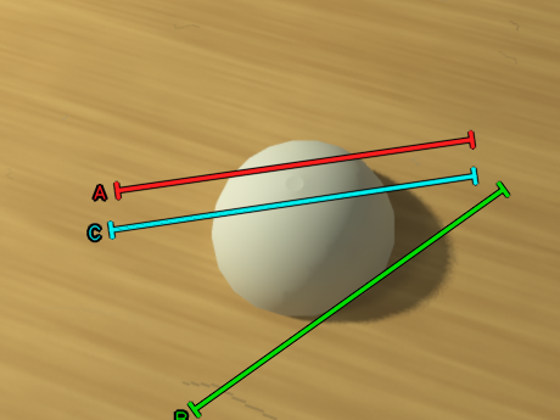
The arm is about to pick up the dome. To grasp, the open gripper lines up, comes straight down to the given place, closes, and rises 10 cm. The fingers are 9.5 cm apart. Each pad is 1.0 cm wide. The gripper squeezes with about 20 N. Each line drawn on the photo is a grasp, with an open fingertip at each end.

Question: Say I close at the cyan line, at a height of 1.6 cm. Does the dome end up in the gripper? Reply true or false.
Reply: false
